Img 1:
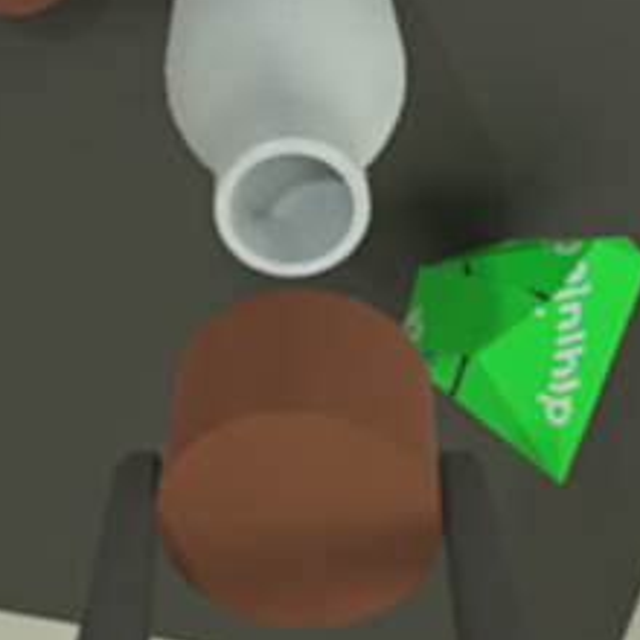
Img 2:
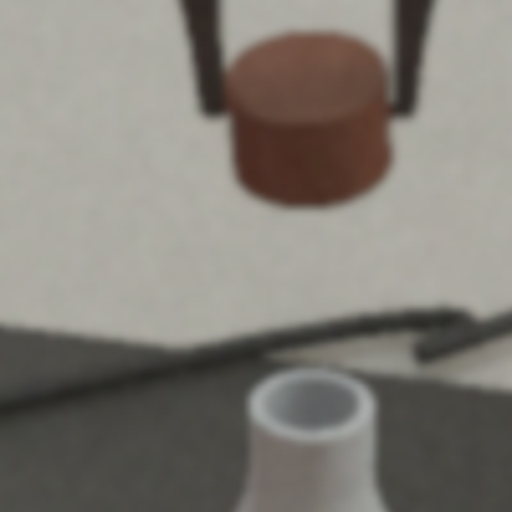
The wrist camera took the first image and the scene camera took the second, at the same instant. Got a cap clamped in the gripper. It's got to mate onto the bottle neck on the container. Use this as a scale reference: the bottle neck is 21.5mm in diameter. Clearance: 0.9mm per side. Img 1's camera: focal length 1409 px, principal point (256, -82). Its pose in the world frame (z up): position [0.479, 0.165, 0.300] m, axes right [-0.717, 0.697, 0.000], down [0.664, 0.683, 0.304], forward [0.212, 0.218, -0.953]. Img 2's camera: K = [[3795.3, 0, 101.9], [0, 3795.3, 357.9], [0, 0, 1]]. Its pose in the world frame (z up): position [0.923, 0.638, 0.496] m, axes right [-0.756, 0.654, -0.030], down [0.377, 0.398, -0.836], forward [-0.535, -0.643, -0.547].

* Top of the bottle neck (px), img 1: (291, 209)
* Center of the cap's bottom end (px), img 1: (303, 391)
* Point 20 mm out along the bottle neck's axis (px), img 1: (295, 289)
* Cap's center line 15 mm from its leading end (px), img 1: (298, 499)
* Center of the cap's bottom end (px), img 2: (312, 163)
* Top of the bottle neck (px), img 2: (311, 403)
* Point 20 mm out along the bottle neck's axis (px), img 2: (311, 307)
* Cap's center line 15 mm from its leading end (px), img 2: (306, 90)
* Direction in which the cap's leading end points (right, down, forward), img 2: [0.10, 0.78, 0.62]
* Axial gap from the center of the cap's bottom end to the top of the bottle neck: 4.61 cm
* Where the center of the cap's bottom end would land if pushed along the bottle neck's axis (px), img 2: (312, 390)
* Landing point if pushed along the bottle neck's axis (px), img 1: (293, 183)
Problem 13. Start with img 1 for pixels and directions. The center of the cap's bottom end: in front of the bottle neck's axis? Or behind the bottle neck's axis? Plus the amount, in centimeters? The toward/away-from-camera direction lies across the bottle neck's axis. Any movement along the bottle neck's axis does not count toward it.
In front, 0.40 cm
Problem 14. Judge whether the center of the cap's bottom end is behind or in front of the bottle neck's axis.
In front
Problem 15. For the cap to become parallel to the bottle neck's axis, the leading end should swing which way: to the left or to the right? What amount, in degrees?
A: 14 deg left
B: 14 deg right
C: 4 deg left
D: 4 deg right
C
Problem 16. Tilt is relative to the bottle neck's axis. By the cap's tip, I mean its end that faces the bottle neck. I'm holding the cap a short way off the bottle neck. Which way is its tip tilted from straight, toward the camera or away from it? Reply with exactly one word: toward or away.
toward
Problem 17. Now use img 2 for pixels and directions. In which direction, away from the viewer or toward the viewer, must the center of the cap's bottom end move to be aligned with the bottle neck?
Toward
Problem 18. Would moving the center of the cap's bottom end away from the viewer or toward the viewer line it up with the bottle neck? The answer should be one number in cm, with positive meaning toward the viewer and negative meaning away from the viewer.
0.40
